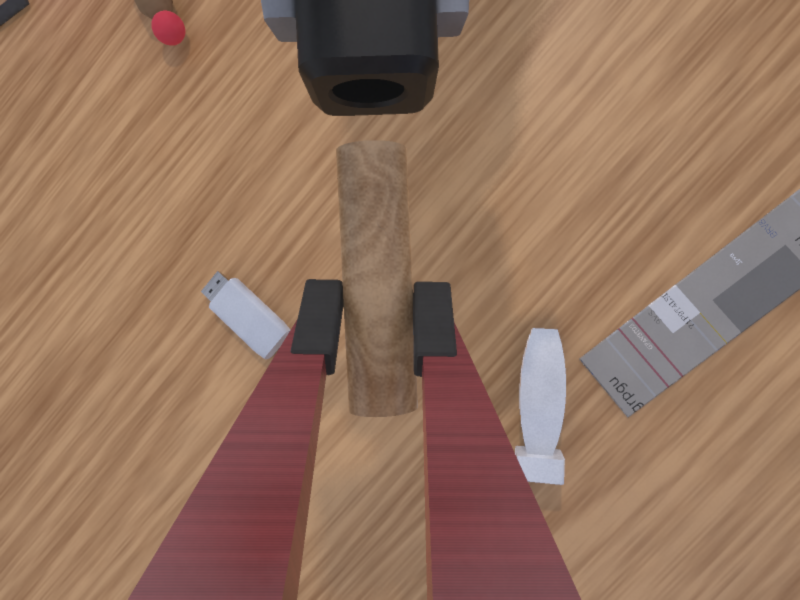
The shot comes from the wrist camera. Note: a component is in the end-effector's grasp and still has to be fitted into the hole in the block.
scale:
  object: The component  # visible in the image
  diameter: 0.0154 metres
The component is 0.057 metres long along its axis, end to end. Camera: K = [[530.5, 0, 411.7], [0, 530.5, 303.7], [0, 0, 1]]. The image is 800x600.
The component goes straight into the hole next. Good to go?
Yes. It's lined up and straight, so push it straight in.

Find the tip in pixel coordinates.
[371, 150]

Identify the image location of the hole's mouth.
[368, 94]

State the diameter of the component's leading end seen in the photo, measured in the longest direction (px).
70 px

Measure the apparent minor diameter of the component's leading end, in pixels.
18 px

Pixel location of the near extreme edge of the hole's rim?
[367, 80]

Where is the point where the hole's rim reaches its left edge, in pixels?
[332, 95]

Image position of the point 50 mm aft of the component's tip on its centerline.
[382, 377]

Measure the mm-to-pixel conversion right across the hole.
4.6

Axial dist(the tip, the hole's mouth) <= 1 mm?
No

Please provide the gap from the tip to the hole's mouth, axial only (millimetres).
12.0 mm

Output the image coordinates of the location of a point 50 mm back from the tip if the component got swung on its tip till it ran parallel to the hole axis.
[382, 377]

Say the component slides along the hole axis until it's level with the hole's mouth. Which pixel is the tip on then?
[368, 94]
